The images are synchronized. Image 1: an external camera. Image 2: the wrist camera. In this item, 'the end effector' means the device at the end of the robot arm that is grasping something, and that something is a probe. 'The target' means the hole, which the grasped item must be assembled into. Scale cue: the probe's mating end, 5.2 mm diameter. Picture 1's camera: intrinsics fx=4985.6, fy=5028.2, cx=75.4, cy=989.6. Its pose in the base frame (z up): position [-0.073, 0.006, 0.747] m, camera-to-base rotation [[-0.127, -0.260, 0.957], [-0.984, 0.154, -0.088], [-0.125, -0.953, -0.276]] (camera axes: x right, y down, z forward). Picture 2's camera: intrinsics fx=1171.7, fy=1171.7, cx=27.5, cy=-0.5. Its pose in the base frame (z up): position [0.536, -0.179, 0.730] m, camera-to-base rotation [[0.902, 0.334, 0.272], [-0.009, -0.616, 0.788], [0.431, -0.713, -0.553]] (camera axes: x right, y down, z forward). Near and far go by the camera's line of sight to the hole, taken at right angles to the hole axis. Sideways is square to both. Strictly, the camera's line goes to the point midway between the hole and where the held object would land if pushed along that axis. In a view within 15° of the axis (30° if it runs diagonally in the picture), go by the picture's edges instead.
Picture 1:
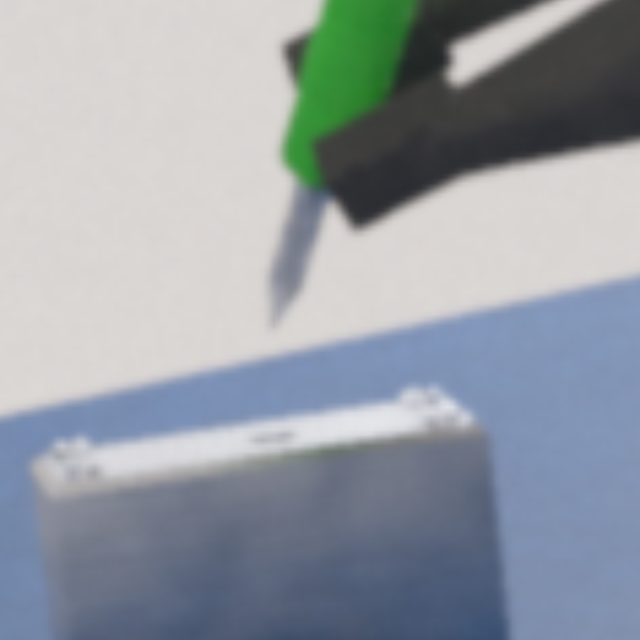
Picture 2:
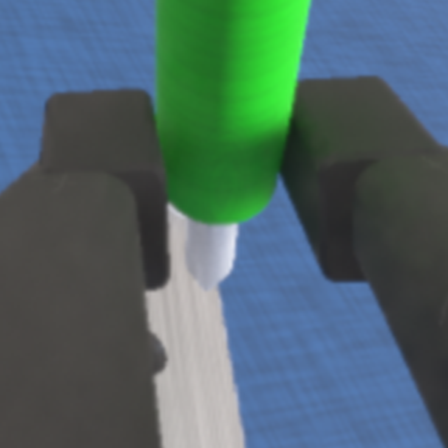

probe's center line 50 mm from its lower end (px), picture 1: x=362, y=22
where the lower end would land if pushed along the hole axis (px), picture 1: x=283, y=436
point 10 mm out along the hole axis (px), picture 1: x=265, y=366
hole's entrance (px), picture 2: x=141, y=349
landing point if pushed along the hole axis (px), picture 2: x=143, y=359
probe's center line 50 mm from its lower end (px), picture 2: x=228, y=38
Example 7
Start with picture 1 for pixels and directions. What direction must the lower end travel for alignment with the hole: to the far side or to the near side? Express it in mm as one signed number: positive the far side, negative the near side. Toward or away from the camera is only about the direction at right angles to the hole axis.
-0.2
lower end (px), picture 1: x=271, y=329
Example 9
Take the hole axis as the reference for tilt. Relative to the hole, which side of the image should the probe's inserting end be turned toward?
Right
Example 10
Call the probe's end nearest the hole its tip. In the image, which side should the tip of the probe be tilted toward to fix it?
Right
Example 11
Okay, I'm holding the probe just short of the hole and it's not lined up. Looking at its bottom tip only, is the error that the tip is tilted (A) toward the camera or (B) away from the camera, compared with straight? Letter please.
B
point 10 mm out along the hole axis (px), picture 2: x=183, y=302
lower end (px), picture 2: x=205, y=288
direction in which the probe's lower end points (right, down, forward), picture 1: [-0.21, 0.70, 0.68]
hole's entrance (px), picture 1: x=273, y=438
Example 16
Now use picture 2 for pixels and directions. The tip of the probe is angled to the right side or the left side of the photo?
It is angled to the right side.
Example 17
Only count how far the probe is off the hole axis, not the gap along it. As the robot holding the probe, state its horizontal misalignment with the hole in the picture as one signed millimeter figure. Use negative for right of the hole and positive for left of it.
-0.9 mm
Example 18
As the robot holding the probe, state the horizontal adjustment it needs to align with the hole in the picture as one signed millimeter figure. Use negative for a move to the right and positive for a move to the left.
+0.9 mm
